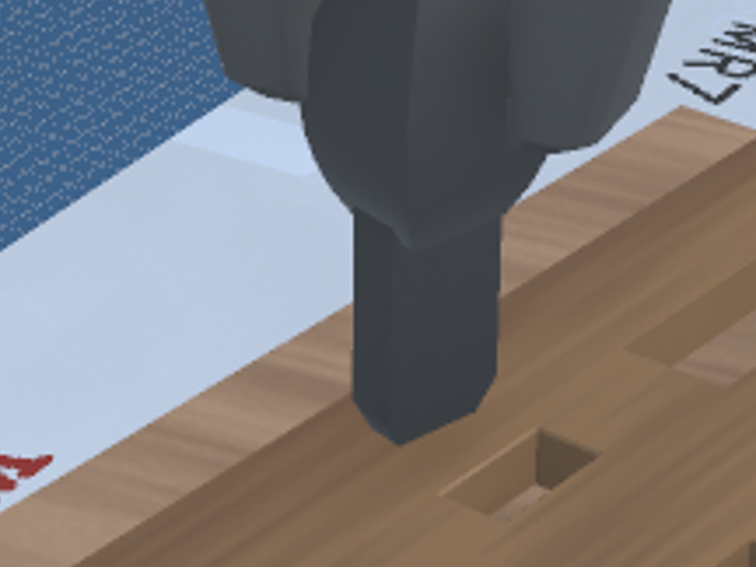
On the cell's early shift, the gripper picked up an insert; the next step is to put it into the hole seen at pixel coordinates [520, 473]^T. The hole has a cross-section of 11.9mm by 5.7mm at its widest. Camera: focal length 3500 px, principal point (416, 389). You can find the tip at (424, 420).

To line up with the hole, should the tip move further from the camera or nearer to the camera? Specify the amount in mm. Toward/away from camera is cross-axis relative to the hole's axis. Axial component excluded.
Nearer, 4.7 mm

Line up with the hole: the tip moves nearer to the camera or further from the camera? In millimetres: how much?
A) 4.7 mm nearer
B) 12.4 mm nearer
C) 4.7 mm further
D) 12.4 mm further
A

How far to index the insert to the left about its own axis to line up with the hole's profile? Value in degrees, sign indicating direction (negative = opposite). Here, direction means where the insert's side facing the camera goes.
-11

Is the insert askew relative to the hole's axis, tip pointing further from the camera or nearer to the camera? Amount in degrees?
Further, 2 degrees

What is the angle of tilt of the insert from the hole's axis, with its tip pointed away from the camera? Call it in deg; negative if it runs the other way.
2

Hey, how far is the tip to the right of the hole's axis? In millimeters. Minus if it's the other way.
-7.3

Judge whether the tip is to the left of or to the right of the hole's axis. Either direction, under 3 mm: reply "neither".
Left

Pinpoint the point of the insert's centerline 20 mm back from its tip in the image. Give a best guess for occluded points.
(429, 186)

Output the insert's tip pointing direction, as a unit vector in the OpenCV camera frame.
[-0.02, 0.84, 0.54]

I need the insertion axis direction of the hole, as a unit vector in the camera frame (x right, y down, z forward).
[-0.01, 0.86, 0.50]

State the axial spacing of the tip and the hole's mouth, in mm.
1.6 mm

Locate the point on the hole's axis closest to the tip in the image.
(521, 455)

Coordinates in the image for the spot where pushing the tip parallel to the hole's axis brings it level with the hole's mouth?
(423, 438)

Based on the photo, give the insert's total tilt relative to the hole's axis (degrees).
3 degrees
